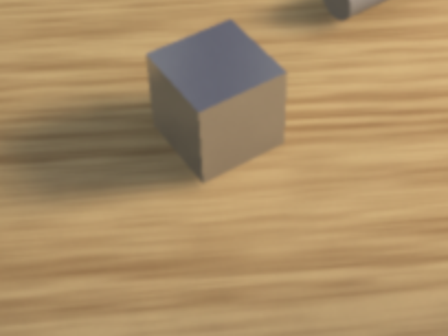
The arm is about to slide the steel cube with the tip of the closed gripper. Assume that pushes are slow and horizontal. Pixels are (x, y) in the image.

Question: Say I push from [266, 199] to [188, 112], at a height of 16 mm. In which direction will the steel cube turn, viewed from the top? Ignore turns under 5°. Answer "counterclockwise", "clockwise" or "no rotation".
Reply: clockwise
